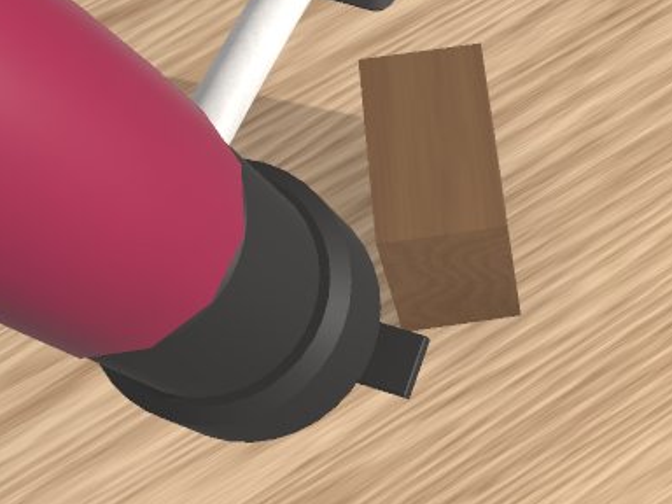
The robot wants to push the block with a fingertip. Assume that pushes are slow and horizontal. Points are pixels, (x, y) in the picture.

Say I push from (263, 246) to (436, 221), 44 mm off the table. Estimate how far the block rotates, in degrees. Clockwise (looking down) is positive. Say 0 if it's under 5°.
-26
